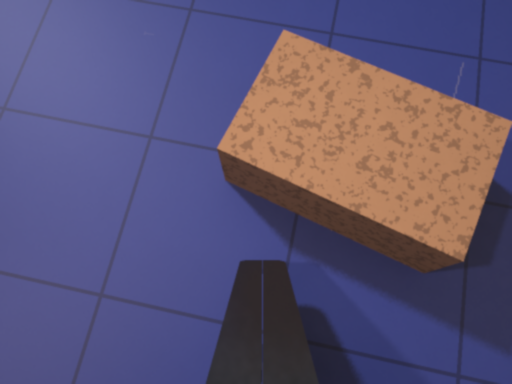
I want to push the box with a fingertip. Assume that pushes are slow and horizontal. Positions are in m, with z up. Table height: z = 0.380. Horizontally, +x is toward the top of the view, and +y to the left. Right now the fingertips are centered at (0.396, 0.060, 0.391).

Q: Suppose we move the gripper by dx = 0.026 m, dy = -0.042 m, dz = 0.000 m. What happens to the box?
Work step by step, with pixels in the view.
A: The push goes from (262, 266) to (403, 178).
In the view, it goes mostly right.
The center of mass is at (355, 153).
The push's line passes below the center of mass.
Pushing right, below the center of mass, turns it counterclockwise.
Answer: It slides, and turns counterclockwise by about 30° (seen from above).
